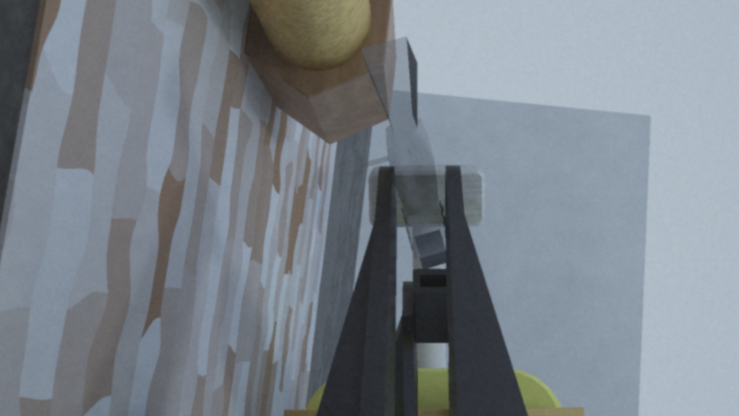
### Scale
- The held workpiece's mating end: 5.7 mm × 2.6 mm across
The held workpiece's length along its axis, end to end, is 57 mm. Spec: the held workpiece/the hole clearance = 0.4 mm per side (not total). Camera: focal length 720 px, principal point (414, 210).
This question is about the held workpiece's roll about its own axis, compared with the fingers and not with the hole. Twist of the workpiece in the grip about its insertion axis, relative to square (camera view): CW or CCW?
CCW
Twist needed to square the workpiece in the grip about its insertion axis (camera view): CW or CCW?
CW
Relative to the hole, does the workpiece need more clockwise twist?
Yes.
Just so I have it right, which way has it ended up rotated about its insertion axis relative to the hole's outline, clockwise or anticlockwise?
Anticlockwise
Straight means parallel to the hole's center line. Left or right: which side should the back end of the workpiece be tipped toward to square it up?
Right
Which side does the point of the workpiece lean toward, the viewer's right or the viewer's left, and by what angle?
The viewer's right, 8°
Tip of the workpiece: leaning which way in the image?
Right
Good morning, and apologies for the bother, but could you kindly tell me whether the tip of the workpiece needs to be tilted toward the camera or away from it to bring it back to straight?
Away
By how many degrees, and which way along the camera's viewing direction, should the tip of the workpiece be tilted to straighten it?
3° away from the camera
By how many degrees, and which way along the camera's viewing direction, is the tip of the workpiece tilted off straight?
3° toward the camera
